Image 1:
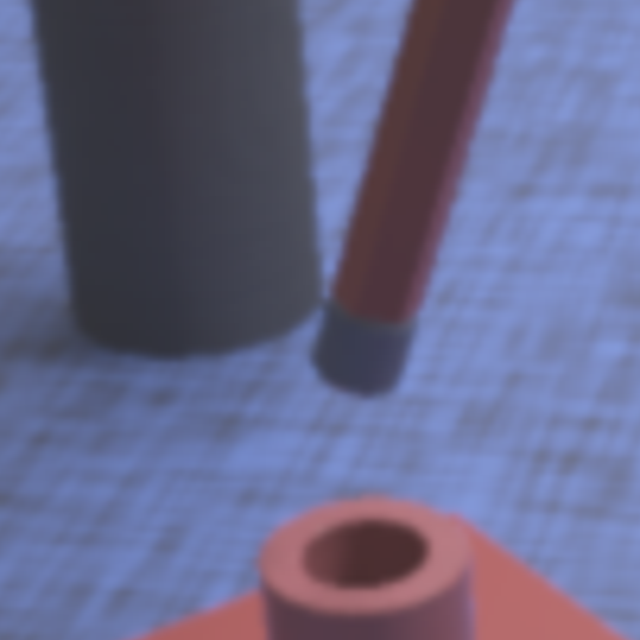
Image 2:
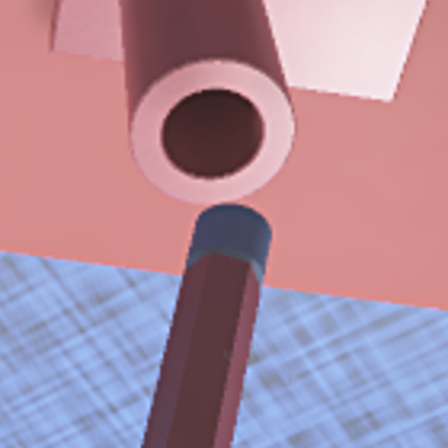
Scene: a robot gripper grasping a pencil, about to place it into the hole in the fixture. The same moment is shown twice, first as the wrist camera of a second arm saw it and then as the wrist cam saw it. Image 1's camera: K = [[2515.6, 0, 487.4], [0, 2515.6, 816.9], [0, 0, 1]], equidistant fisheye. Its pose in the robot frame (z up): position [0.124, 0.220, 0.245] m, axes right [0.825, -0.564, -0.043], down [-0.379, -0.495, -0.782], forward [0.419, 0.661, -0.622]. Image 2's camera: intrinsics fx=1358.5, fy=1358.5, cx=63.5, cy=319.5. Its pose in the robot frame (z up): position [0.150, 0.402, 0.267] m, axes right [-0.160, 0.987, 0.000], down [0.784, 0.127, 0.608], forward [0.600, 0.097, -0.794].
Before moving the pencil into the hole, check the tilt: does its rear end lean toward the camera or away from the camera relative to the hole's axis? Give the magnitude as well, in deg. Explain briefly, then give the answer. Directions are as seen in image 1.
If it were straight, the pencil would be seen about 62° from end-on
It's seen about 60° from end-on
Its rear end leans 62 - 60 = 2° toward the camera, so its leading end points away from the camera
Answer: toward, 2 deg

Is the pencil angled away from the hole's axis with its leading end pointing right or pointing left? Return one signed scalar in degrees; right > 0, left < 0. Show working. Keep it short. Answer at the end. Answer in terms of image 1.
Leading end at (353, 376)
30 mm back along its center line: (420, 148)
If it were straight, that would be at (334, 137)
The difference has a component of 84.1 px right
At about 9.2 px/mm, that's 84.1 / 9.2 = 9.1 mm
Its rear end leans asin(9.1 / 30) = 18° that way, so its leading end points left
Answer: -18

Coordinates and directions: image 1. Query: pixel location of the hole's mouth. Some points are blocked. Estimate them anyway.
(363, 552)

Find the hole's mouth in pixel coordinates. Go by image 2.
(212, 134)

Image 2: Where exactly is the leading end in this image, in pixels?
(234, 226)

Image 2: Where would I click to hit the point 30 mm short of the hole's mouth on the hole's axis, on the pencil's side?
(231, 245)

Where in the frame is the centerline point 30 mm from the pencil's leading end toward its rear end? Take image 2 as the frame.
(198, 392)

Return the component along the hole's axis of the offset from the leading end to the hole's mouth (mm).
22.7 mm

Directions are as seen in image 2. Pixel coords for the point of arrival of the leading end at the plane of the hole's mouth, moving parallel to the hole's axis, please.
(219, 144)

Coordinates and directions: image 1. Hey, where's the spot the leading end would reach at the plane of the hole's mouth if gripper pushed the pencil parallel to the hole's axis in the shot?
(367, 543)

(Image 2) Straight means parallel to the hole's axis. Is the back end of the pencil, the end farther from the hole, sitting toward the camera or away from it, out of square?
Away from it

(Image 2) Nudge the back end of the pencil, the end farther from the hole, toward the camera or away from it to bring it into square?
Toward the camera
